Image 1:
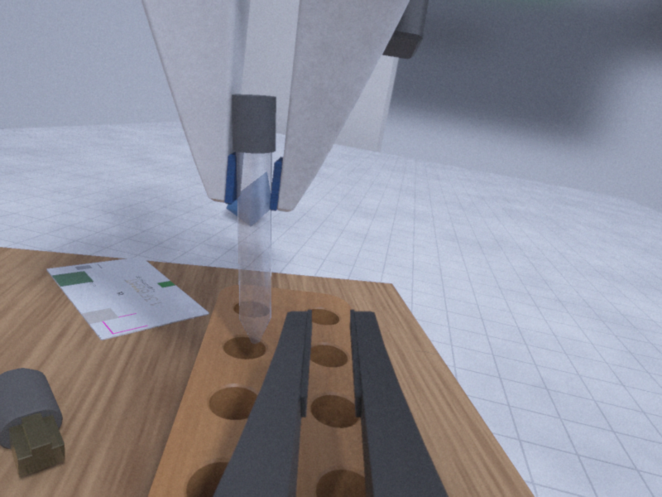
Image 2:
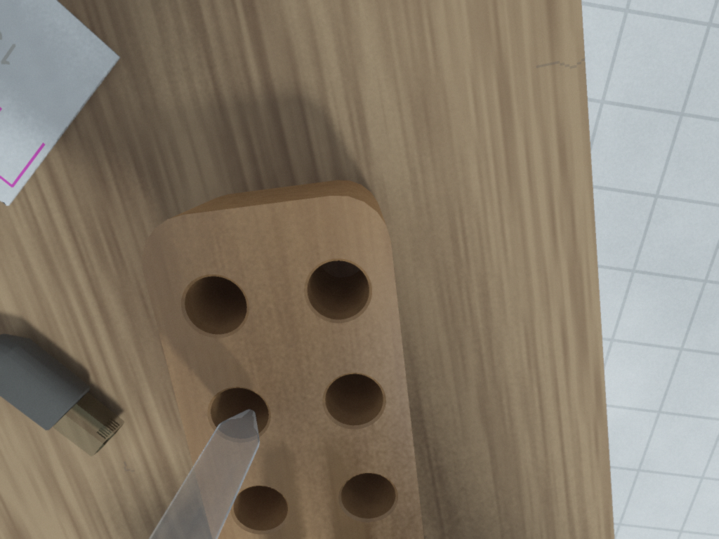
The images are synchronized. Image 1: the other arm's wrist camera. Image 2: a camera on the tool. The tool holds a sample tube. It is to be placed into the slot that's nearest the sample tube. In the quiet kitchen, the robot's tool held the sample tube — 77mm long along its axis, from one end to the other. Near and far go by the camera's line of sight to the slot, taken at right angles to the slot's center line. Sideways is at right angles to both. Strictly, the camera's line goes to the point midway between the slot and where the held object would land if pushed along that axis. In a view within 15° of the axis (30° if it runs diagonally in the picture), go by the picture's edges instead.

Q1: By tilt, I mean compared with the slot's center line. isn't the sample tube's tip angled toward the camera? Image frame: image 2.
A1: yes

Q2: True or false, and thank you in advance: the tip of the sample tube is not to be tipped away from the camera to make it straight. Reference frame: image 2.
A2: False

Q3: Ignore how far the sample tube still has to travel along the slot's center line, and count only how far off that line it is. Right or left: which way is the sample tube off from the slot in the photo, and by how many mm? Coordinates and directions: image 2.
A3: Right, 2.3 mm

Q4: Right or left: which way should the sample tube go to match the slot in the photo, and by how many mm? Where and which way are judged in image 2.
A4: Left, 2.3 mm

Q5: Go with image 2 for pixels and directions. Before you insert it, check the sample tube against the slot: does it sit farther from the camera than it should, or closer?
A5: Closer

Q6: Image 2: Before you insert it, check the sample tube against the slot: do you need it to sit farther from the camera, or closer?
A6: Farther

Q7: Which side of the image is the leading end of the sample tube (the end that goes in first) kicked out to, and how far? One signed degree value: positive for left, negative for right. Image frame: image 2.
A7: -5°

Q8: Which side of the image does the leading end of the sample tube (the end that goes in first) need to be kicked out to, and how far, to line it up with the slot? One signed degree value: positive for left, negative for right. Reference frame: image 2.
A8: 5°

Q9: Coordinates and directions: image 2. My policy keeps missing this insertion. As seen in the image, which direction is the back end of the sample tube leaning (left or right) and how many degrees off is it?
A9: Left, 5 degrees
